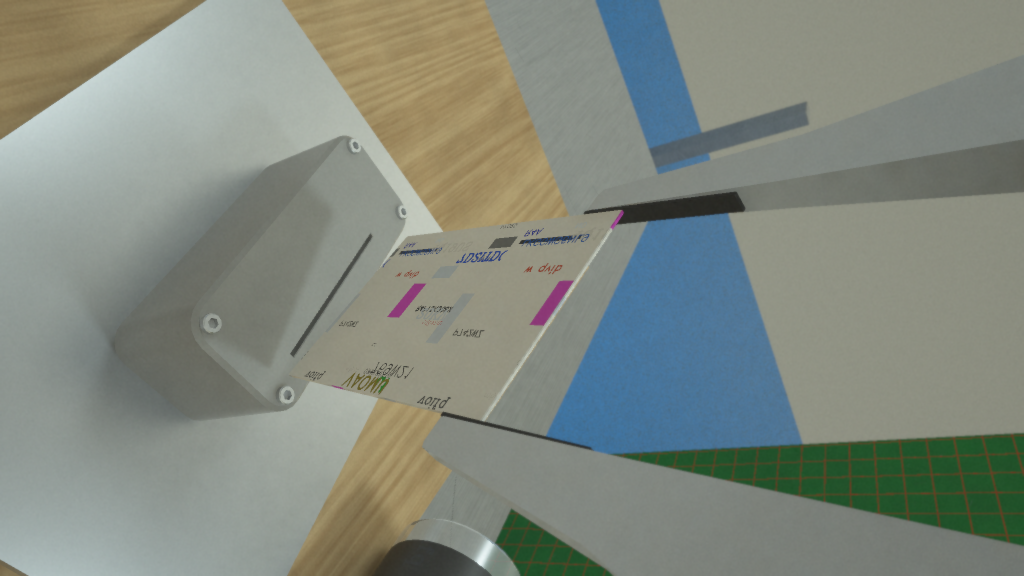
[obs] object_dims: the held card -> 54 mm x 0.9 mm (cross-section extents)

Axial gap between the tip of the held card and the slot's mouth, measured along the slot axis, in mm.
15.0 mm

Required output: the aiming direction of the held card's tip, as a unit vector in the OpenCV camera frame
[-0.64, 0.01, 0.77]

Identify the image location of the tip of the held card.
[352, 302]

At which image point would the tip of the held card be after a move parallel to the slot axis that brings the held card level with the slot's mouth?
[316, 310]

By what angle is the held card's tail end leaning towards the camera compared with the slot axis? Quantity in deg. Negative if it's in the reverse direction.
20

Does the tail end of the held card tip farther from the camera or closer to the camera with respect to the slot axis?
closer

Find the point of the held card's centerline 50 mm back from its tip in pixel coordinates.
[451, 304]

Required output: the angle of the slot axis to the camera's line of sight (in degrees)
44 degrees

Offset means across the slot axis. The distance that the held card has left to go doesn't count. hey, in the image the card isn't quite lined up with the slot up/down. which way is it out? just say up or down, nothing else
down

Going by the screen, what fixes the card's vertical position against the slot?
Bring it higher

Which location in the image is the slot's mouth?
[335, 289]

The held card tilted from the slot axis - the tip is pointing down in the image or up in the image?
up

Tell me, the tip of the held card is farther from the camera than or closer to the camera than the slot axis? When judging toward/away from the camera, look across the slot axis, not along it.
closer

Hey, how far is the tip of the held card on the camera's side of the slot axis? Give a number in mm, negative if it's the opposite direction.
9.7

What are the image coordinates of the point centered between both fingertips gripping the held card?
[524, 310]
